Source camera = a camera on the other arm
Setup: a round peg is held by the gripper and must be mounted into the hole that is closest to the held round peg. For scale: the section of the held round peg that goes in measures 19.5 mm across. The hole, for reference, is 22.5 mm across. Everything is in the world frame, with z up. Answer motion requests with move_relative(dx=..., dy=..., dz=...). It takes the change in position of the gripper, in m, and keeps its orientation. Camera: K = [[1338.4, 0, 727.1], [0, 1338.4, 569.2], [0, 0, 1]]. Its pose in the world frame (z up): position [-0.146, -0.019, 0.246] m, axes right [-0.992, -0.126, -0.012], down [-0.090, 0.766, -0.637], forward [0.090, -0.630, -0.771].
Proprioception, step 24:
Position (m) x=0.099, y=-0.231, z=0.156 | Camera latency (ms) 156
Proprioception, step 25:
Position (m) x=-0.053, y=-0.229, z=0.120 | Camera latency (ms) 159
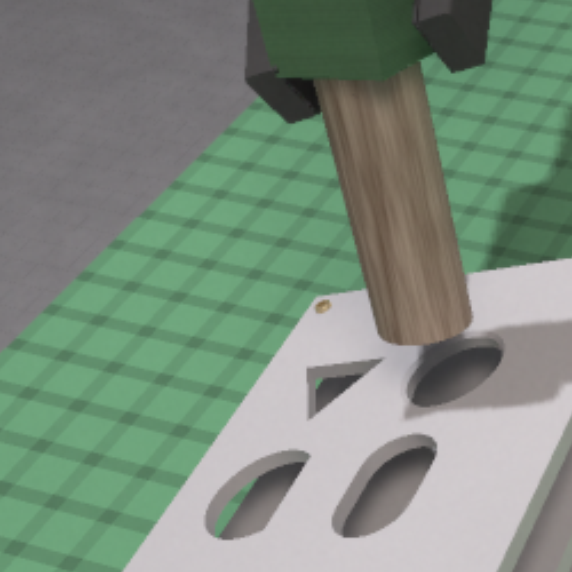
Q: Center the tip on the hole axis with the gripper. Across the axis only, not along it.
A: move_relative(dx=0.001, dy=-0.002, dz=0.000)

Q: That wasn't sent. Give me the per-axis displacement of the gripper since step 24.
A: x=-0.152, y=0.002, z=-0.036
